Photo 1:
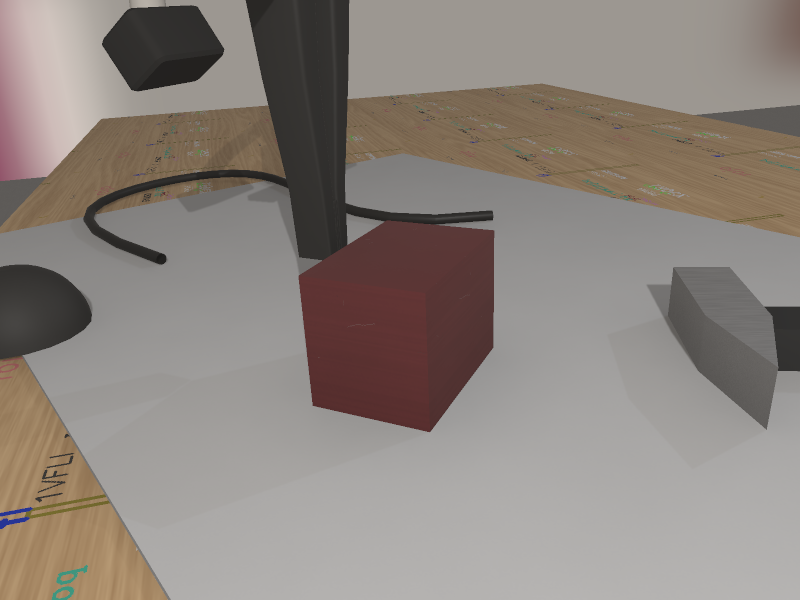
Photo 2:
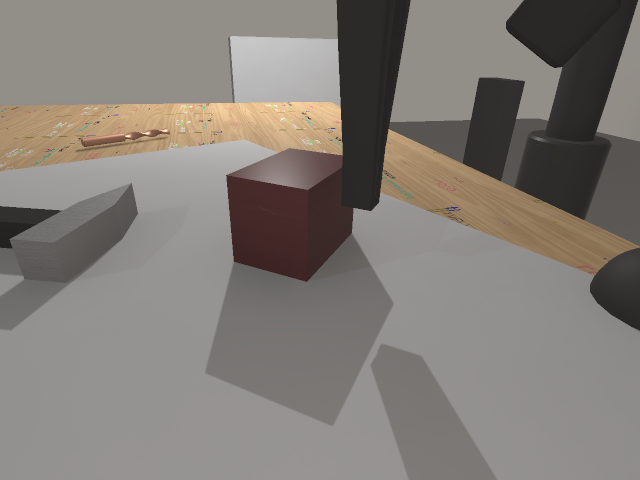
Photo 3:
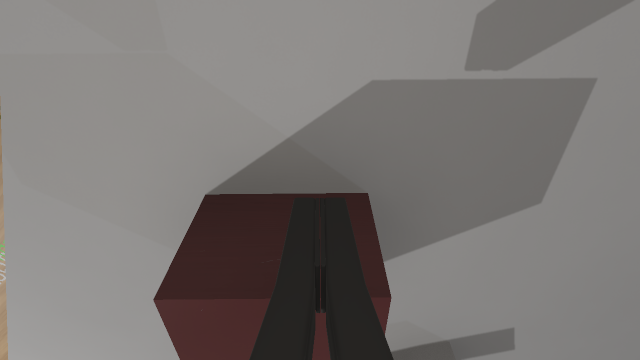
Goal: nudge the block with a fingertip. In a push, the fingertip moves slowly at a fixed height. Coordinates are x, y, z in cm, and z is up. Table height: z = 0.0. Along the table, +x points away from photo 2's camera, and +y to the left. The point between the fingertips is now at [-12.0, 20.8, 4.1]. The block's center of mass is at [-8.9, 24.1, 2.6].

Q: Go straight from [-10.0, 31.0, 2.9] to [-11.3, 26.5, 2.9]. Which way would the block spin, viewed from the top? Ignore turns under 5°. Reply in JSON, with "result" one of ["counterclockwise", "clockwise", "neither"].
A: {"result": "counterclockwise"}
